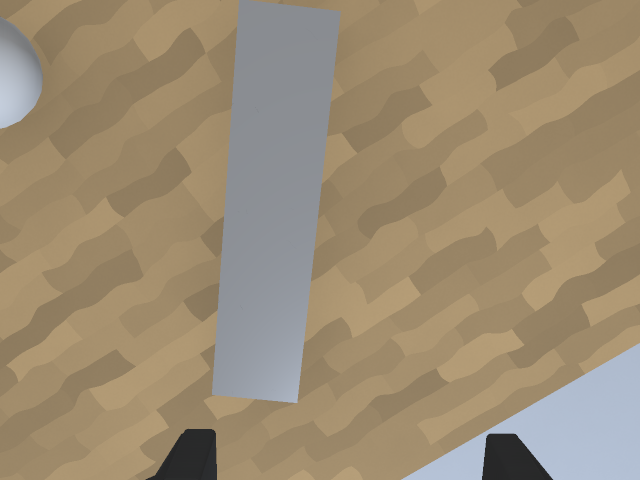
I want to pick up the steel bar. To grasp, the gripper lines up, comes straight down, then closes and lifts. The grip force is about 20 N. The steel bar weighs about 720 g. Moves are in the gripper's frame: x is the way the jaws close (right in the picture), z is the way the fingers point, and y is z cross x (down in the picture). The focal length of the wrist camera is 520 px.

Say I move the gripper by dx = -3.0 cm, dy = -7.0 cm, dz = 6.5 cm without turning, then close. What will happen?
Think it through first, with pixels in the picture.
Open fingertips: (160, 167) and (358, 170)
Their height above the table: 0.7 cm
Way in: clear.
The fingers overlap it by 1.6 cm from their tips.
Width at the pads: 3.0 cm
Once gripped, the pads press on it head-on.
Weight: about 720 g
Center of mass: (273, 212), 1.5 cm horizontally from the middle of where it's gripped
The pads can hold that.
Answer: It's held firmly, and lifts cleanly.
